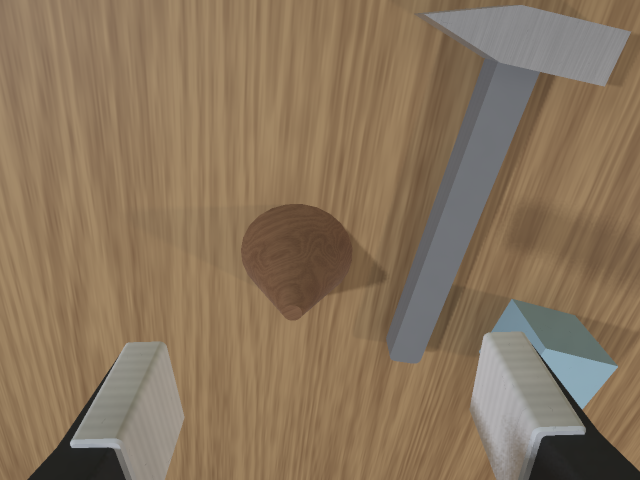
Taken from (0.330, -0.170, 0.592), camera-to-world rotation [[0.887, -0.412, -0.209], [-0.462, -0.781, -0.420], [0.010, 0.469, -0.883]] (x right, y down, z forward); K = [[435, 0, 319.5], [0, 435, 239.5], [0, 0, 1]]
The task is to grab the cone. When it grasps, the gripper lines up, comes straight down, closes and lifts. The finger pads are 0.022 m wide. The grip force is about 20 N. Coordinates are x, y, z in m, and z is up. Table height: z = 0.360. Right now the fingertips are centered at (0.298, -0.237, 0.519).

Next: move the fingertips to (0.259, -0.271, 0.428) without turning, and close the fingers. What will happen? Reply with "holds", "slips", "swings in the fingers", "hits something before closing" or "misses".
misses

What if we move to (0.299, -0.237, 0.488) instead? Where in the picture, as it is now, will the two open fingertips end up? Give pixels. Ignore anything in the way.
(210, 298) and (444, 292)

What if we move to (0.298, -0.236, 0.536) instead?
(146, 444) and (502, 435)

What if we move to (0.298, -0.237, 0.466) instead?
(220, 261) and (423, 256)

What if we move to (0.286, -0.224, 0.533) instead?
(63, 415) and (417, 405)
